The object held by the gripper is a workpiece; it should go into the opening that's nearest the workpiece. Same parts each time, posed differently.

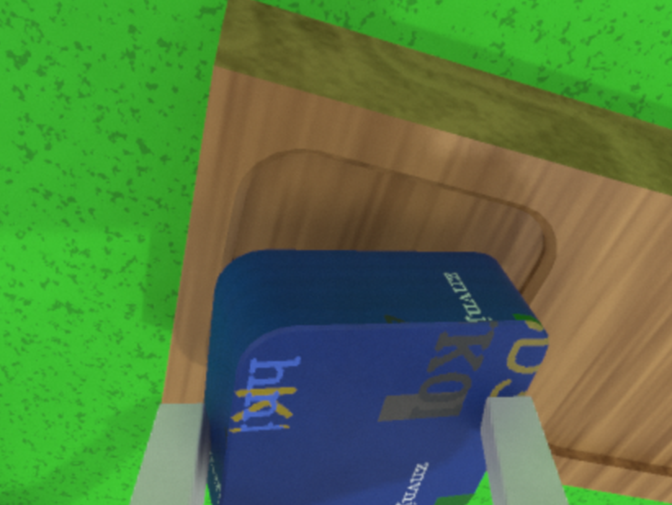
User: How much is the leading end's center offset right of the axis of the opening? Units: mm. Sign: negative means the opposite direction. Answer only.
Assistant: -6

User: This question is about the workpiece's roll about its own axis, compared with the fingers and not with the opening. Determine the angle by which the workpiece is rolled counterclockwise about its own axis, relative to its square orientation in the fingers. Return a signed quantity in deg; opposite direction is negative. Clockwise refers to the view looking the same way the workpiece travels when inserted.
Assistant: -13

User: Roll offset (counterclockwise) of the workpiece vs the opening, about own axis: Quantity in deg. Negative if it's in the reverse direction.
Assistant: 4

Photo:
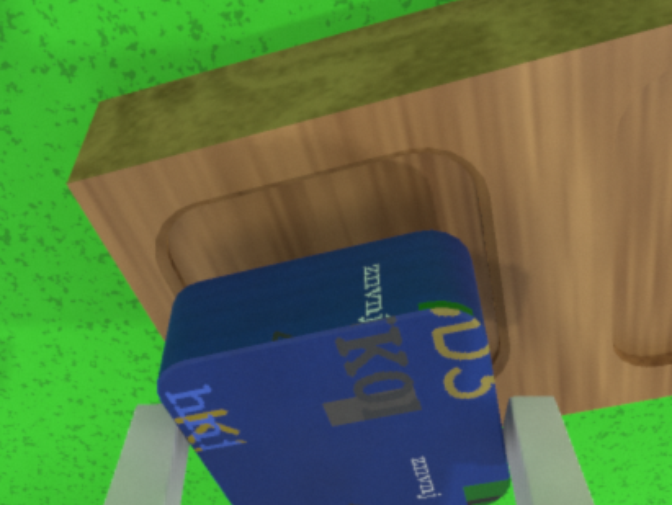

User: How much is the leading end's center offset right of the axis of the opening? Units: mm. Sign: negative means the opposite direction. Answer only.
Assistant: 0

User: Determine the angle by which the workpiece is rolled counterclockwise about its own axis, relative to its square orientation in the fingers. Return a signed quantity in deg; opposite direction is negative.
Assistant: 14

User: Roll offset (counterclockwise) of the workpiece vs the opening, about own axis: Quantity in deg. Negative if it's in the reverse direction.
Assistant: 0

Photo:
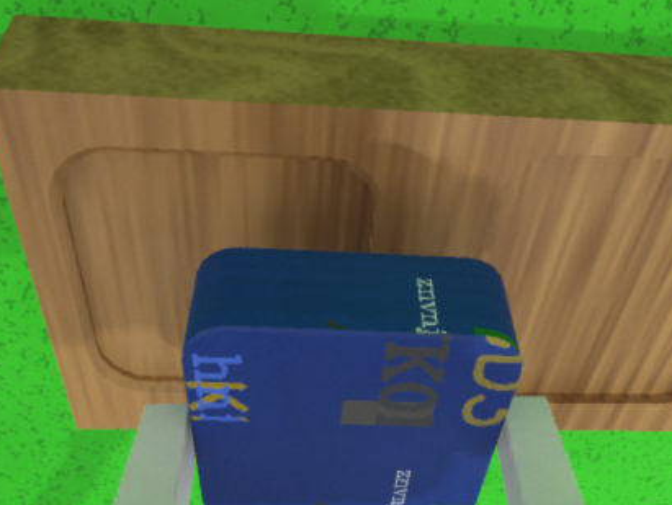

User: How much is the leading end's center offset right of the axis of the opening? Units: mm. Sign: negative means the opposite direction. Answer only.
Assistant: 24

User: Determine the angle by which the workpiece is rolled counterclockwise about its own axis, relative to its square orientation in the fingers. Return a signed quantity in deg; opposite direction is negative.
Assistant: -4

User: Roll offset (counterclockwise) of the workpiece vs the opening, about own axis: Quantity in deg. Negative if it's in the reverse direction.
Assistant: 1
